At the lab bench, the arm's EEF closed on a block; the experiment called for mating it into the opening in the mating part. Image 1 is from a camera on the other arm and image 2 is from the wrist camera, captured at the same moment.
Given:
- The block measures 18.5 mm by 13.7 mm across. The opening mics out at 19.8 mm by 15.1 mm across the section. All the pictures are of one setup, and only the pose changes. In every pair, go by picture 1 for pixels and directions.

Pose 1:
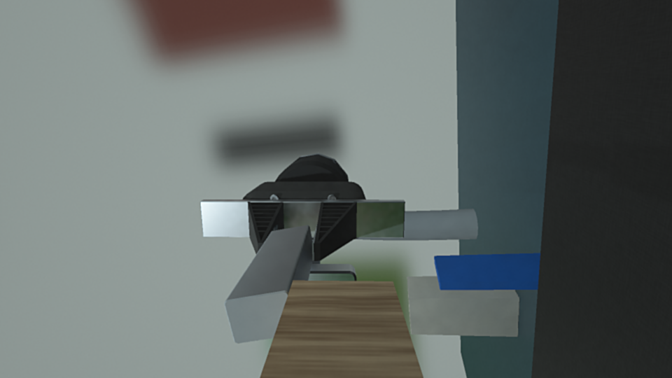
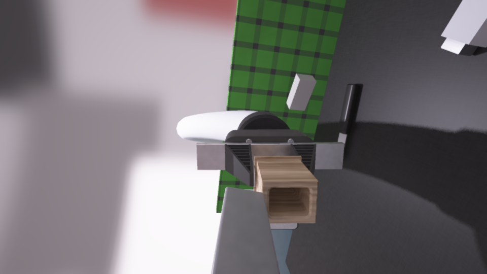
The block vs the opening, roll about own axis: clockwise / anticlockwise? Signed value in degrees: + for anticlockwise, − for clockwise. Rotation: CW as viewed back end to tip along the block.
-10

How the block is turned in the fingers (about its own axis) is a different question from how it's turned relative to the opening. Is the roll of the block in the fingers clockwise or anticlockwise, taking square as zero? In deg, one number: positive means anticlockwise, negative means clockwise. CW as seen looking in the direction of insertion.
-10

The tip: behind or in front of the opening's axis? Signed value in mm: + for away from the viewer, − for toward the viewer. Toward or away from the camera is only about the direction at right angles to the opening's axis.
5.8

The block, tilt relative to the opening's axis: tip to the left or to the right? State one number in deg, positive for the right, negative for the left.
1

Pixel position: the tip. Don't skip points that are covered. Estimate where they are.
(260, 318)

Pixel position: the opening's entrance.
(342, 317)

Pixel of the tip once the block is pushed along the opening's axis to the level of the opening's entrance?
(260, 318)

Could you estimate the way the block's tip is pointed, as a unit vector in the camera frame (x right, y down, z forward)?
[-0.01, 0.18, -0.98]

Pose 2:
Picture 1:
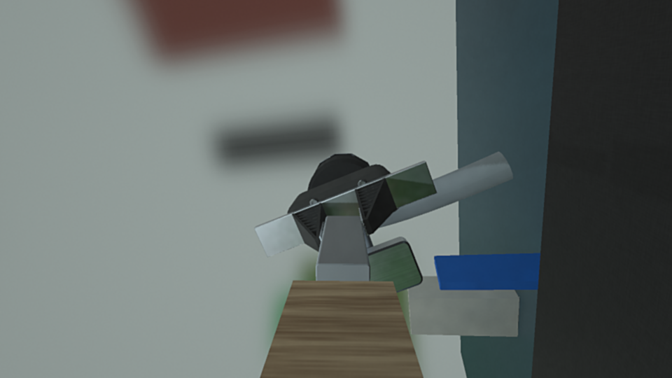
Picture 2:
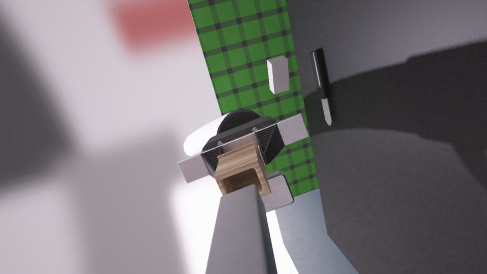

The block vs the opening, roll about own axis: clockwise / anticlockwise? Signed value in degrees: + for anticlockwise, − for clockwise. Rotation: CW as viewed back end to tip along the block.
0

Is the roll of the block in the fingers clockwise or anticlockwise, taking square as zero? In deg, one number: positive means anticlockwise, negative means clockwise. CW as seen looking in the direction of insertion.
22

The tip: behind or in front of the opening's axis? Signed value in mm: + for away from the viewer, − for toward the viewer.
0.4

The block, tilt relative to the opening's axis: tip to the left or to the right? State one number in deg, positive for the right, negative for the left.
0

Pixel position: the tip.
(342, 283)

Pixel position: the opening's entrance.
(342, 317)

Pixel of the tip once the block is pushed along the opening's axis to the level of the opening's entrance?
(342, 319)

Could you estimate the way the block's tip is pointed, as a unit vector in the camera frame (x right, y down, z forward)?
[-0.03, 0.18, -0.98]

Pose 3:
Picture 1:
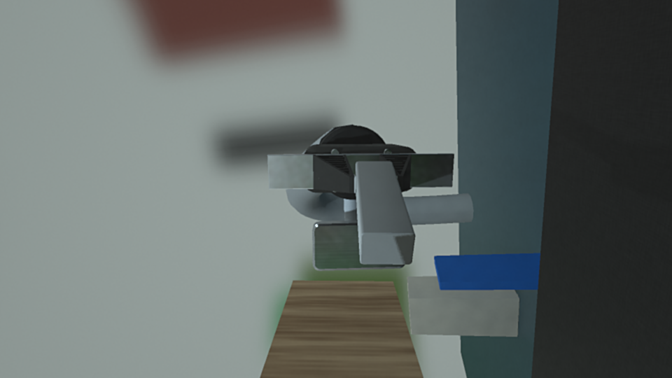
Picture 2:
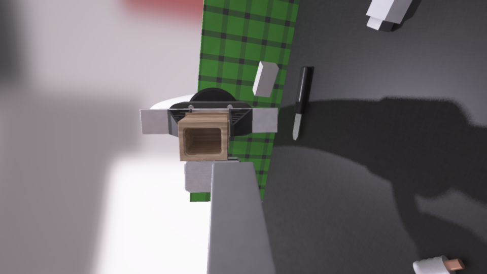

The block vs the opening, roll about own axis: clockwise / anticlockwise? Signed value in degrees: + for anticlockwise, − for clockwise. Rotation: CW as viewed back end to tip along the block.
0

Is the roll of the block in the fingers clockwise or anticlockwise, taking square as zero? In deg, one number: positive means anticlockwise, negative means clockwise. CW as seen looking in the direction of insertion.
-1

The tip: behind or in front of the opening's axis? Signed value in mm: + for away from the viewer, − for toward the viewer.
-7.4

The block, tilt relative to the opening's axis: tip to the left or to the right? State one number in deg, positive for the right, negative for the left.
-3

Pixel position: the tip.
(387, 249)

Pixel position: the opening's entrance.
(342, 317)

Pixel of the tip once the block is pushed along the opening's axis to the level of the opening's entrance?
(399, 284)

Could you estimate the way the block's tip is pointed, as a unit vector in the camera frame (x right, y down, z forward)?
[-0.03, 0.47, -0.88]
